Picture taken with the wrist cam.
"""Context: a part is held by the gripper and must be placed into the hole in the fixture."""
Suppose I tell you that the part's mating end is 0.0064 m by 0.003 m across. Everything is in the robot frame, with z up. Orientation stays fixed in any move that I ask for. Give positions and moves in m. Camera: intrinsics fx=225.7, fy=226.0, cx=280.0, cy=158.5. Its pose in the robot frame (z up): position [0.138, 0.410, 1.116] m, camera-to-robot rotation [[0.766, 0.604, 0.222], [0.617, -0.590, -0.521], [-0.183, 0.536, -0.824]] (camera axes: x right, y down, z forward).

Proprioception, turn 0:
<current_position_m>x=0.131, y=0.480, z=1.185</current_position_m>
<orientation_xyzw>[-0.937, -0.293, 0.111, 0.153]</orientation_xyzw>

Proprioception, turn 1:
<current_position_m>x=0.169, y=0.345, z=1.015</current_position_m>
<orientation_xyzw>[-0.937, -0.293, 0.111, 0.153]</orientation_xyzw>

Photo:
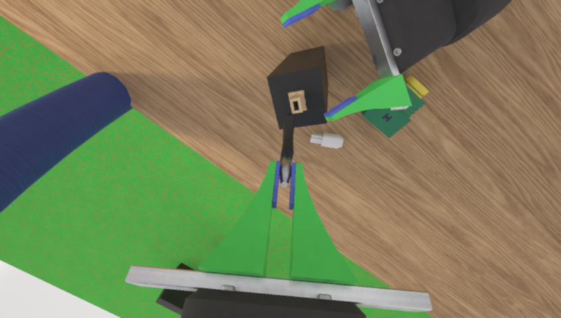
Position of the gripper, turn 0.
x=0.131, y=0.480, z=1.185
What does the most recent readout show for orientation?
[-0.937, -0.293, 0.111, 0.153]
